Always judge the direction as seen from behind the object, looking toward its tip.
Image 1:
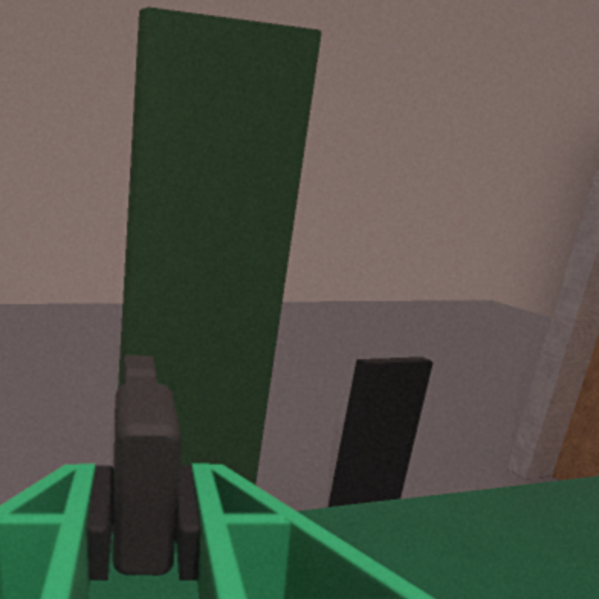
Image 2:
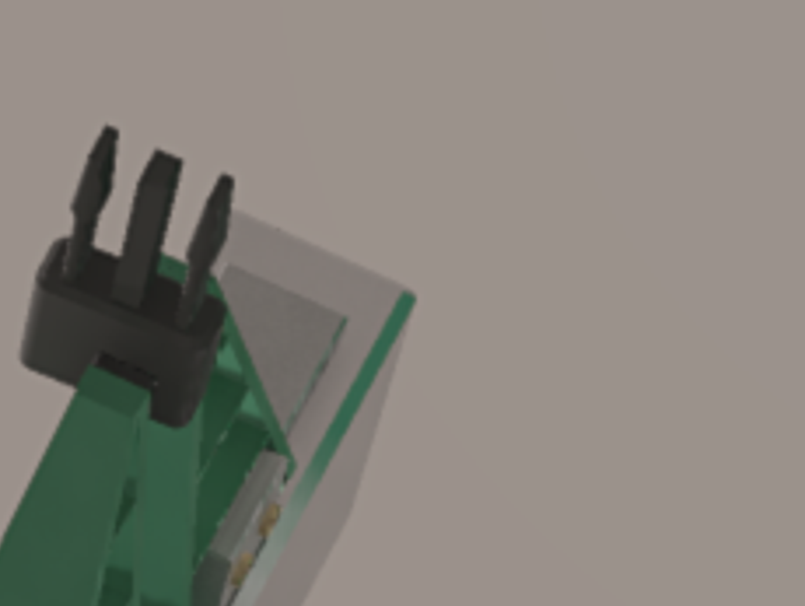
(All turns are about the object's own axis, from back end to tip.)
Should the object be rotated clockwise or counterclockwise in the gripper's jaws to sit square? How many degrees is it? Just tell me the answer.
Counterclockwise, 2 deg
